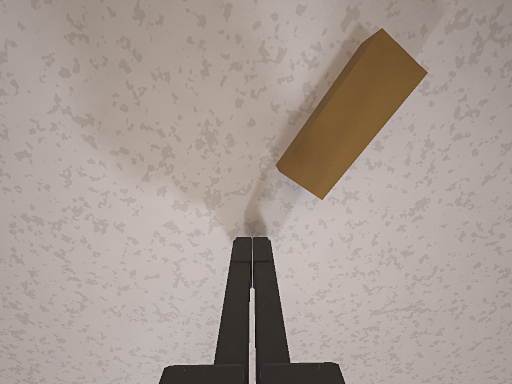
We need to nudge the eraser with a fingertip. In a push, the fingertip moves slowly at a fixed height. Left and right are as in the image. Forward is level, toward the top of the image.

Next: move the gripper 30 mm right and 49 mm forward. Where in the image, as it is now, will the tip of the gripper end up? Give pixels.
[317, 157]

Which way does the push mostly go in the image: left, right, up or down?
up

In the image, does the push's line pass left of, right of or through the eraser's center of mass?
Through it

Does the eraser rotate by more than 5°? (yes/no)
no

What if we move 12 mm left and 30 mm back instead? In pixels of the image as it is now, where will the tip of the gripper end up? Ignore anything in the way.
[231, 294]

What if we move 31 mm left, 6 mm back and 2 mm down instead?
[196, 257]

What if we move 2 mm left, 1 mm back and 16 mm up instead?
[247, 274]
